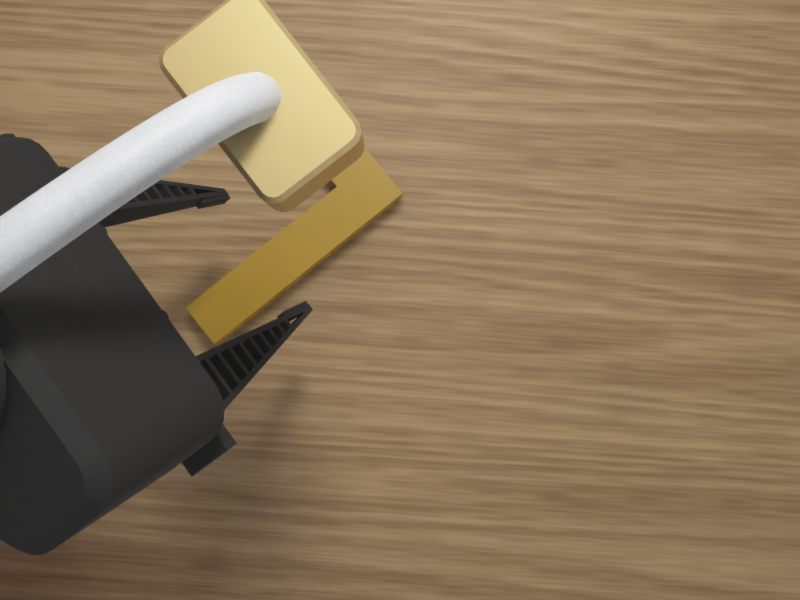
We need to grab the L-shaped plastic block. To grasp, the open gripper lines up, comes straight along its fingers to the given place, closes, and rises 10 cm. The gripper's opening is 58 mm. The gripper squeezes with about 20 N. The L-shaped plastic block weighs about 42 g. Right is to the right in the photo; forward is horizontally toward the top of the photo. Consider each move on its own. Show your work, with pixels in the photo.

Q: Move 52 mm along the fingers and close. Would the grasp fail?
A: Open fingertips: [281, 190] and [347, 281]
Their height above the table: 6 mm
Way in: clear.
The fingers overlap it by 7 mm from their tips.
Width at the pads: 23 mm
Once gripped, the pads press on it head-on.
Weight: about 42 g
Center of mass: [304, 221]
The pads can hold that.
Answer: No

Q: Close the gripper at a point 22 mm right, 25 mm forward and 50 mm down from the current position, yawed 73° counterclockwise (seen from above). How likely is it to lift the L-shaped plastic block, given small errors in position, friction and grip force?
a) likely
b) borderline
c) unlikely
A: Open fingertips: [271, 232] and [377, 196]
Their height above the table: 3 mm
Way in: a finger hits the L-shaped plastic block at [264, 245].
Answer: c

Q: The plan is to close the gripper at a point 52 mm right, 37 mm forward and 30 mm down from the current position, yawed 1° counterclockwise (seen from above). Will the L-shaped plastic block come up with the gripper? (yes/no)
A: Open fingertips: [345, 138] and [417, 230]
Their height above the table: 23 mm
Way in: clear.
Between the pads: nothing. They close 11 mm short of it.
Answer: no
